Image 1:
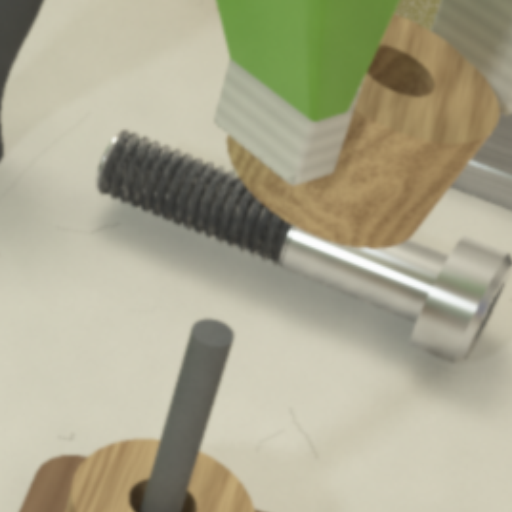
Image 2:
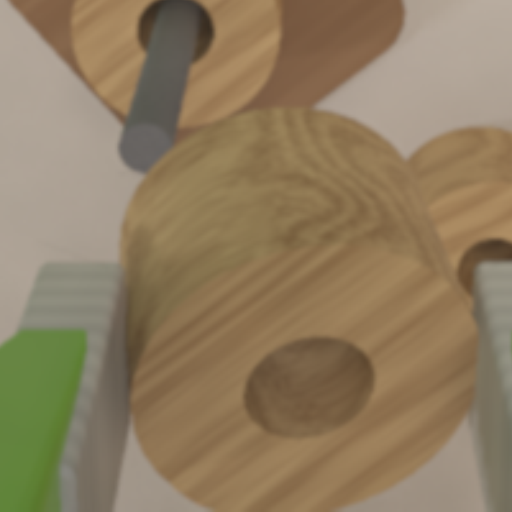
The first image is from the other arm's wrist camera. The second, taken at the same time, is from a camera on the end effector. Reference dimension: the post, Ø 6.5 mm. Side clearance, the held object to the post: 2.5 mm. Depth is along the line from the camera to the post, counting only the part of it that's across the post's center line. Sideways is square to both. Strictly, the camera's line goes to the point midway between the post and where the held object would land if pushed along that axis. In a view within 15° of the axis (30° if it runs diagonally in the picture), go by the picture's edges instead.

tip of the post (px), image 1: (212, 332)
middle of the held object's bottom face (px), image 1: (322, 177)
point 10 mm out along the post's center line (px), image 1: (227, 283)
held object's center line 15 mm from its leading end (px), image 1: (374, 101)
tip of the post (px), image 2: (145, 148)
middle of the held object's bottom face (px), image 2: (273, 235)
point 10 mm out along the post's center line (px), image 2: (135, 188)
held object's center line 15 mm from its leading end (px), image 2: (298, 341)
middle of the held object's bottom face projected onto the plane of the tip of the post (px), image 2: (277, 133)
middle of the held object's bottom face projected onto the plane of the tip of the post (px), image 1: (283, 297)

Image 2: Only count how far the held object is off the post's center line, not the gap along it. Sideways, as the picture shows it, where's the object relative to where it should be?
Too far right

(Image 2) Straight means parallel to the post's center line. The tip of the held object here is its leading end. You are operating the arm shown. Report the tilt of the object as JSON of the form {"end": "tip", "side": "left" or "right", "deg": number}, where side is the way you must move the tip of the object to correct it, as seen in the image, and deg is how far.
{"end": "tip", "side": "right", "deg": 11}

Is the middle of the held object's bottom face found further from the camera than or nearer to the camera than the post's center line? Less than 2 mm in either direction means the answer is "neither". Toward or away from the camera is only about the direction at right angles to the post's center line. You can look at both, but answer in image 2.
nearer

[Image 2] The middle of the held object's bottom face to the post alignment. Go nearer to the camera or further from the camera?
further

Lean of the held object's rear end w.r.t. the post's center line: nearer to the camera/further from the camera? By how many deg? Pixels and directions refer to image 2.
8° further

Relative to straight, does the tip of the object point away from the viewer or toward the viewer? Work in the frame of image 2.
toward

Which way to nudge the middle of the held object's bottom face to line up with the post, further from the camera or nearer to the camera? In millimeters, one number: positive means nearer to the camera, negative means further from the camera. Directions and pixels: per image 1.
+13.3

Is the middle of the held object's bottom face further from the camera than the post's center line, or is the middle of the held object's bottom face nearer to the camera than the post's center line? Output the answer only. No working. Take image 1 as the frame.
further

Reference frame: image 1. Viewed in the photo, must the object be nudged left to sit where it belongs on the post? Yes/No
Yes

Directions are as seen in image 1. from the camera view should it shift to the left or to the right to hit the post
to the left

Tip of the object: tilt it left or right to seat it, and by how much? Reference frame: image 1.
Right by 14°

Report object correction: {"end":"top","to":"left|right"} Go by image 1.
{"end":"top","to":"left"}
